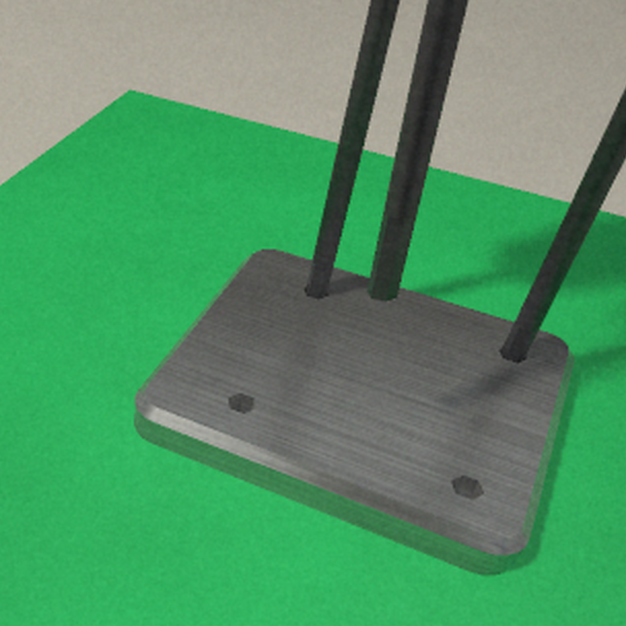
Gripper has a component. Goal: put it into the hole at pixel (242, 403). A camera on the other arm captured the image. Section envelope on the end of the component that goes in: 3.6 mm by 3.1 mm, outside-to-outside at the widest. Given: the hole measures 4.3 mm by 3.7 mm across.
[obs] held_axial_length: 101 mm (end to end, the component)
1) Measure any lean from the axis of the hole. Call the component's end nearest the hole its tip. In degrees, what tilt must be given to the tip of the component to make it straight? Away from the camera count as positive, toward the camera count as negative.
+6°
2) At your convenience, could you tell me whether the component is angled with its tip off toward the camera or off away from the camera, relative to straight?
Toward
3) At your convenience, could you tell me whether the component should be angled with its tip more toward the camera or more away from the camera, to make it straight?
Away
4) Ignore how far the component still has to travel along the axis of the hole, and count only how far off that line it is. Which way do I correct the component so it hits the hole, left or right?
left
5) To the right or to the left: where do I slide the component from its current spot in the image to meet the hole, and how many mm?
To the left, 13.9 mm
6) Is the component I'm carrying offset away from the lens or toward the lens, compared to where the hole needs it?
It's offset toward the lens.
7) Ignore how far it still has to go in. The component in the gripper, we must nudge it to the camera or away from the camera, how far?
Away from the camera, 1.0 mm.
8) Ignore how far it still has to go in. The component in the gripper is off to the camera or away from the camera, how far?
To the camera, 1.0 mm.
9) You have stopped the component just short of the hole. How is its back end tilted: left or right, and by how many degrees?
Left, 4°
